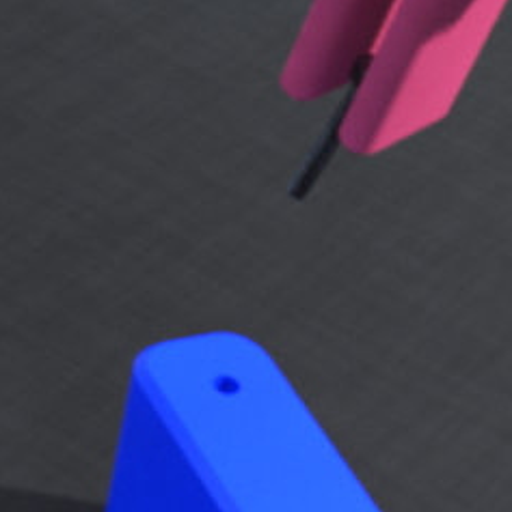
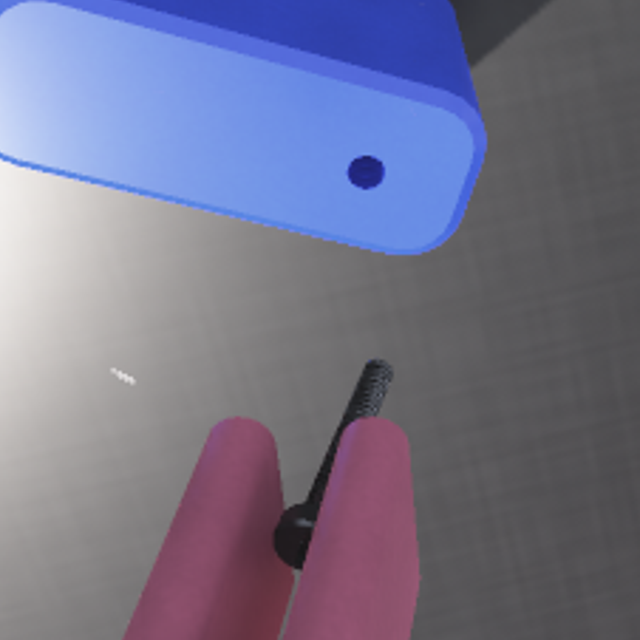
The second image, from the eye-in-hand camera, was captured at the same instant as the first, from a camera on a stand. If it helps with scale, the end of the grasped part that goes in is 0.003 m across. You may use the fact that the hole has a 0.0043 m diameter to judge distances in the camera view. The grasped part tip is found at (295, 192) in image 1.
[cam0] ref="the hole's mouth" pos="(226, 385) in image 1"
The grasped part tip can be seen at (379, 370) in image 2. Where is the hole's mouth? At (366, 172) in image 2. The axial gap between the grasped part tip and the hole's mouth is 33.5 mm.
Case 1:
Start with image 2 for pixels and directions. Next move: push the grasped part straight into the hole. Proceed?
No. Swing the grasped part's back end 17 deg right, pivoting on its tip. Shift the grasped part 5.3 mm towards the camera. Then guide it straight in.
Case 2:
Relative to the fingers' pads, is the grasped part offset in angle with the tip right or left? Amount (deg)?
6 deg right
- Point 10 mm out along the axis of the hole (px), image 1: (238, 333)
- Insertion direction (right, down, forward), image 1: [-0.14, 0.72, 0.68]
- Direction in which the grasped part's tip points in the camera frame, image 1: [-0.36, 0.54, 0.76]
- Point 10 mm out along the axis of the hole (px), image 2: (369, 211)
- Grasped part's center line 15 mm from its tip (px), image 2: (338, 467)
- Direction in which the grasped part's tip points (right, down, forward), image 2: [0.10, -0.49, 0.86]
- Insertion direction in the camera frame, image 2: [-0.19, -0.46, 0.87]
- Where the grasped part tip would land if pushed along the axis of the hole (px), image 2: (366, 213)
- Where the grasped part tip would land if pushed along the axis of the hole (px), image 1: (252, 373)
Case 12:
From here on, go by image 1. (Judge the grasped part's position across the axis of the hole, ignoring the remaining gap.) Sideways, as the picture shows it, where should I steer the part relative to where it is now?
Further left
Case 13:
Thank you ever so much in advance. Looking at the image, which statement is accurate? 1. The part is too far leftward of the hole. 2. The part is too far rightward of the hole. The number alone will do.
2
